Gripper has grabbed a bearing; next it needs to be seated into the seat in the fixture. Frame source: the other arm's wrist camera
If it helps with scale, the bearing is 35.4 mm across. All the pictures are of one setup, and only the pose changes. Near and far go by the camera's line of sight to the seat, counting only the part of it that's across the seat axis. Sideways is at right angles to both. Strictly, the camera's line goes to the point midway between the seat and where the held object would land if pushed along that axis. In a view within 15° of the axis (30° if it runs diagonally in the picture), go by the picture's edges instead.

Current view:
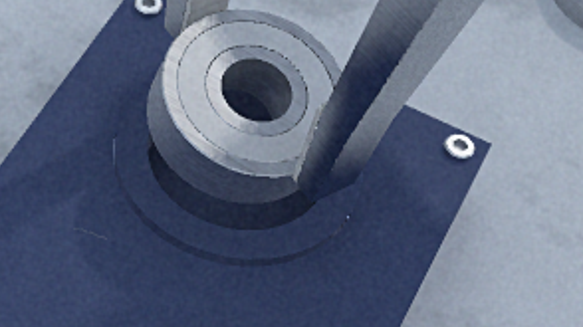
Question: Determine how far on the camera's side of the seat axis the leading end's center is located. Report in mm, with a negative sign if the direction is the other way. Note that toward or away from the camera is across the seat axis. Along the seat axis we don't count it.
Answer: 1.7

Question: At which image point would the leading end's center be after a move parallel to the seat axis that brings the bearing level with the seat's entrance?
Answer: (224, 157)

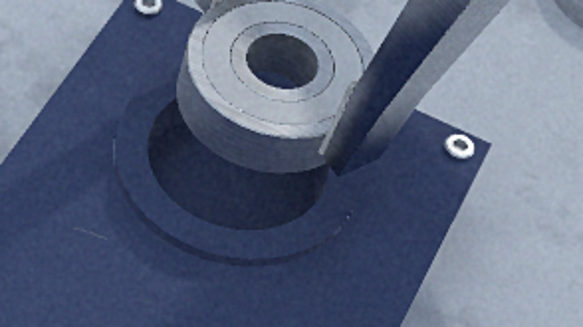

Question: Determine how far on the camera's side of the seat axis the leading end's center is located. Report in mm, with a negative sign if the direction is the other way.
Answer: -5.7

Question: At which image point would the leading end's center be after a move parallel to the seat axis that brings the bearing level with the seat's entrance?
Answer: (254, 136)
